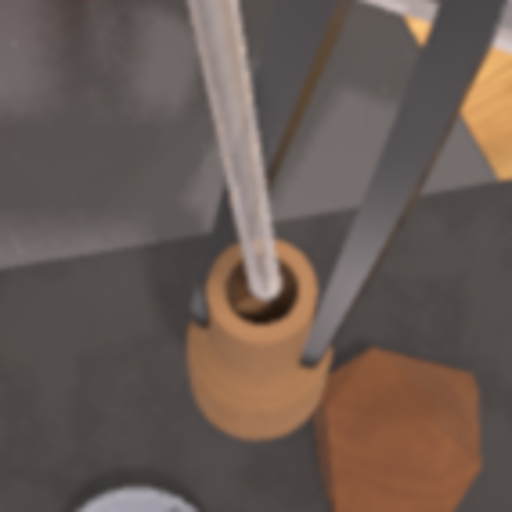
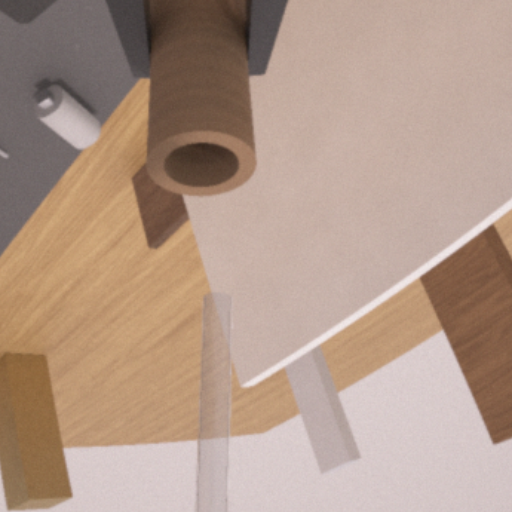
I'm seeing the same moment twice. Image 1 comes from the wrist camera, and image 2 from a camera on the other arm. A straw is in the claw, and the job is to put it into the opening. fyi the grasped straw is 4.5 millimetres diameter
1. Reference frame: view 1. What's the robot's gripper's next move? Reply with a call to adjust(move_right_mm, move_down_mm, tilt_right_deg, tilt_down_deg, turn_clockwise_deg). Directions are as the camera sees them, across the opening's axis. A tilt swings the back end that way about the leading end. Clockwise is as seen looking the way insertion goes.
adjust(-0.2, -4.8, 3, 0, 0)
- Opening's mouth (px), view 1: (262, 289)
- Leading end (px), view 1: (265, 284)
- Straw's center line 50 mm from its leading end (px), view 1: (247, 185)
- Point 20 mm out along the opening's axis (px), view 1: (263, 258)
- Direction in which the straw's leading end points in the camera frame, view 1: [0.08, 0.41, 0.91]
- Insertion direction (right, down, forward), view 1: [0.02, 0.41, 0.91]
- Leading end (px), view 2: (217, 297)
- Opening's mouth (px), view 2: (201, 165)
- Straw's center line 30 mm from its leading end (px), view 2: (212, 490)
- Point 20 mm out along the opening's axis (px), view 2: (204, 272)
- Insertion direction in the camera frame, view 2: [-0.03, -0.76, 0.65]
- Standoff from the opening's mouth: 22.3 mm
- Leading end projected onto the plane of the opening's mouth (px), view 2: (213, 180)
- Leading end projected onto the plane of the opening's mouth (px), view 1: (263, 317)
